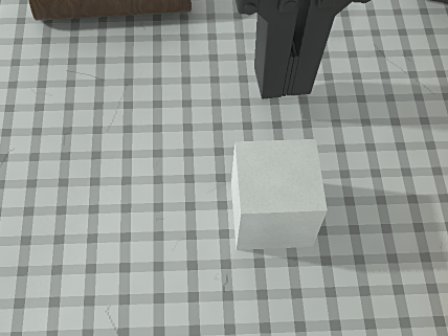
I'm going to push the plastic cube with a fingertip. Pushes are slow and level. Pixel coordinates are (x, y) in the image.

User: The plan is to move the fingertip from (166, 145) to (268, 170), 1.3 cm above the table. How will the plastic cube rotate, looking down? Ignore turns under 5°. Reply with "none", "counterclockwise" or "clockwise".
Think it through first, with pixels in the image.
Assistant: In the image, it goes mostly right.
The center of mass is at (275, 196).
The push's line passes above the center of mass.
Pushing right, above the center of mass, turns it clockwise.
Answer: clockwise
